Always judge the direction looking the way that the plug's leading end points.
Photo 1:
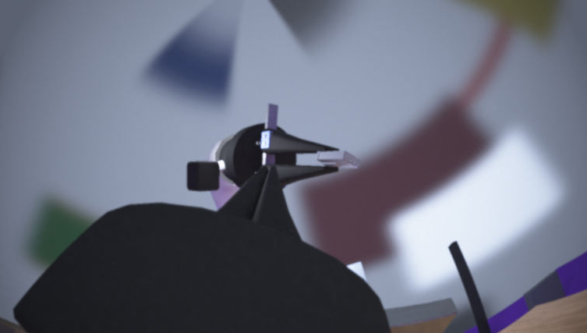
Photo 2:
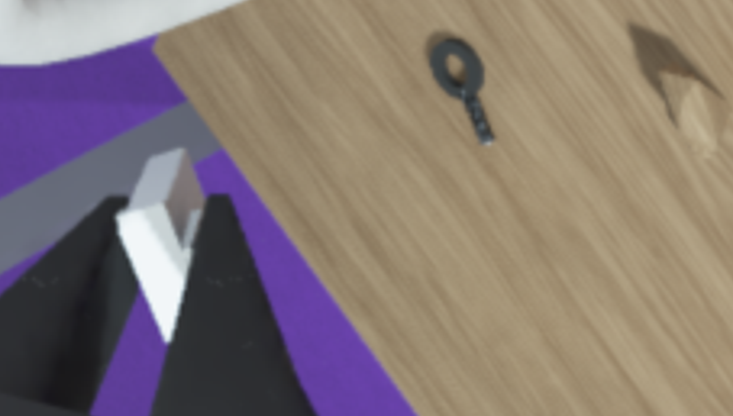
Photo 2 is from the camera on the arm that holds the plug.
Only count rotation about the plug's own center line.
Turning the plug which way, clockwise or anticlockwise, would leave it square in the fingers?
clockwise
